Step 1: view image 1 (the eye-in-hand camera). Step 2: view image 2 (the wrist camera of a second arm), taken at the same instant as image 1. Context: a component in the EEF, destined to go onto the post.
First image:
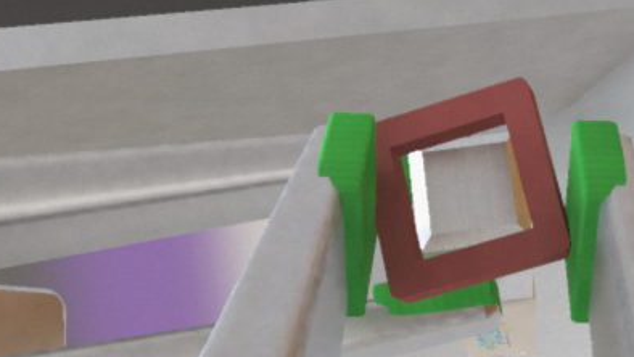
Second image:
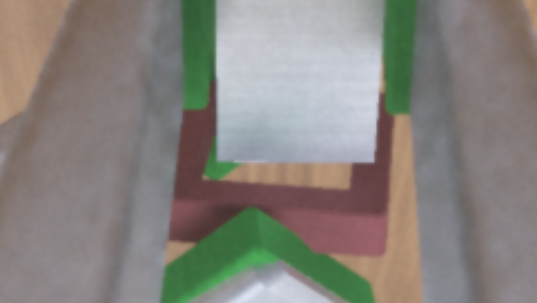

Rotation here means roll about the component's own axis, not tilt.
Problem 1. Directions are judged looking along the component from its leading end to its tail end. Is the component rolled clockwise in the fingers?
Yes
